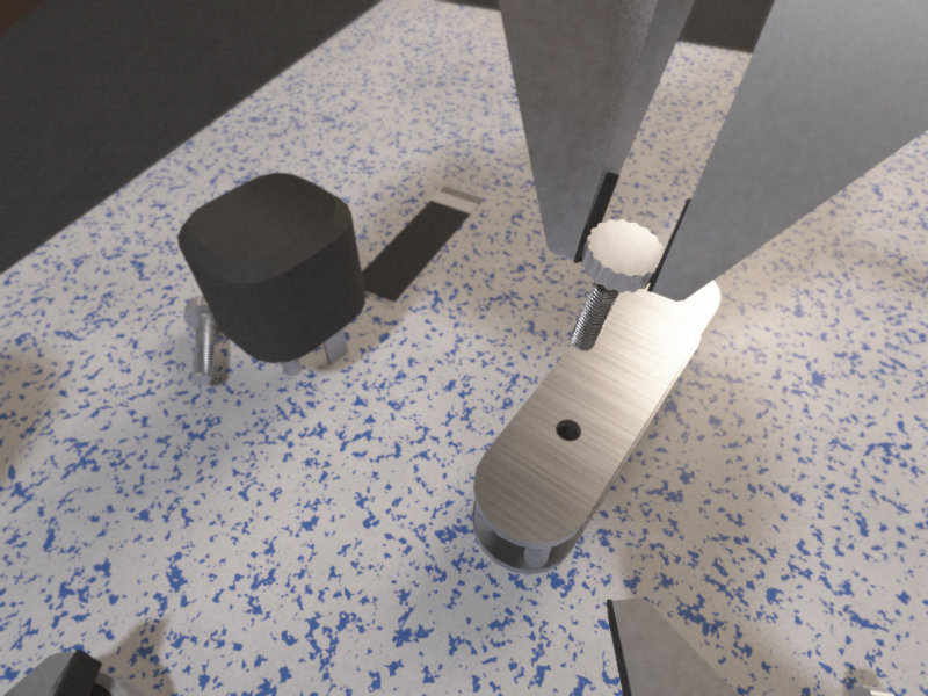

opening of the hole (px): (568, 430)
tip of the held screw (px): (581, 341)
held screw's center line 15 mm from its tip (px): (605, 290)
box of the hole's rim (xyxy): [555, 419, 581, 441]
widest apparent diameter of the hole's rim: 26 px
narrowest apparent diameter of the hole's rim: 21 px
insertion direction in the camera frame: [-0.01, 0.63, 0.77]
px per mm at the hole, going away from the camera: 3.9
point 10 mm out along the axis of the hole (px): (576, 404)
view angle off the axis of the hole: 33 degrees
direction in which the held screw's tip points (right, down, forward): [-0.09, 0.55, 0.83]
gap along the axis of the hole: 22.8 mm
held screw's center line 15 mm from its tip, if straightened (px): (597, 284)
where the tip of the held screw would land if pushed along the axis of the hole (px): (564, 407)
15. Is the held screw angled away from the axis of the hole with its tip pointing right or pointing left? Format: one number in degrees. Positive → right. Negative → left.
-6
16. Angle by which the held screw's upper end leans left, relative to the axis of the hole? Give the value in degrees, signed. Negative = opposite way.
-6
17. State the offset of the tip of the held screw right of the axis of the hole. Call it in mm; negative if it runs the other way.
-2.2
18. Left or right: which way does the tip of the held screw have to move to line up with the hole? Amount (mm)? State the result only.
2.2 mm right
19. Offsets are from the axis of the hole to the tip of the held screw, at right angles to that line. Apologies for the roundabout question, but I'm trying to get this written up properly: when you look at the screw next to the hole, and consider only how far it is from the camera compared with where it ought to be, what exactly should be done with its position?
Move it closer to the camera
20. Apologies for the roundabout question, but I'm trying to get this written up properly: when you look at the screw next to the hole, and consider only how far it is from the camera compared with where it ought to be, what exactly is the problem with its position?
It's too far from the camera
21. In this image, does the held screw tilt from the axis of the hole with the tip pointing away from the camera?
yes
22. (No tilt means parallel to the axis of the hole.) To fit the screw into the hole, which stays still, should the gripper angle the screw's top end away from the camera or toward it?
Angle the top end 4 degrees away from the camera.
